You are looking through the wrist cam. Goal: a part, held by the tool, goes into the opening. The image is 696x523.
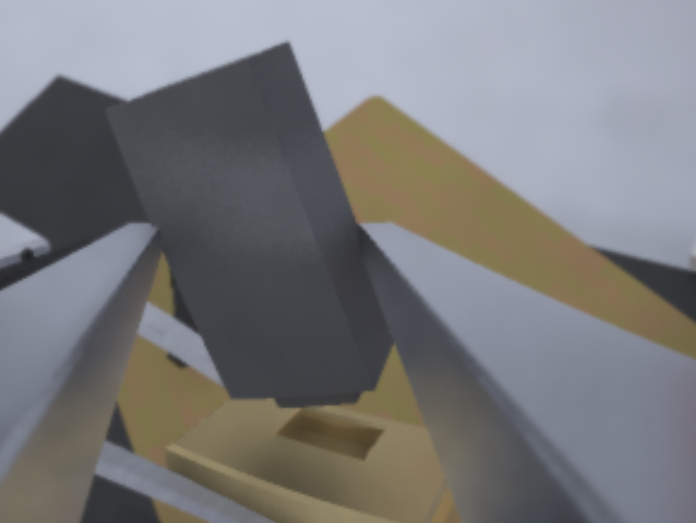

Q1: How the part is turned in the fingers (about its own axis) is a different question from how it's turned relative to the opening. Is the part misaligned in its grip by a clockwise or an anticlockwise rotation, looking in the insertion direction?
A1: Clockwise
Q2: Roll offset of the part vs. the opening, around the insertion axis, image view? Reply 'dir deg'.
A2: ccw 6
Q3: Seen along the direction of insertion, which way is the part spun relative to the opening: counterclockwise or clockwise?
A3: It's spun counterclockwise.
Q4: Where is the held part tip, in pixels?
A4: [325, 392]
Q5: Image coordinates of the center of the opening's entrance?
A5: [329, 430]
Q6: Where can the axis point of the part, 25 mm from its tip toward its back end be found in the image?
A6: [285, 298]
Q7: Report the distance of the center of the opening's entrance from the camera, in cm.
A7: 15.0 cm
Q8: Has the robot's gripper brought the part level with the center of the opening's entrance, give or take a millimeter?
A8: No
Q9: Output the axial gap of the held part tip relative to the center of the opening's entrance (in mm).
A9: 13
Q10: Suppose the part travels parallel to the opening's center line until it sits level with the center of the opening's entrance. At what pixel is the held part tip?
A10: [322, 437]
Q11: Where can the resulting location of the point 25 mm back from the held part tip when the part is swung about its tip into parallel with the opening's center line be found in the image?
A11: [330, 290]
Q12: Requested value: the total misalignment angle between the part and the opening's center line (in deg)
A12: 21
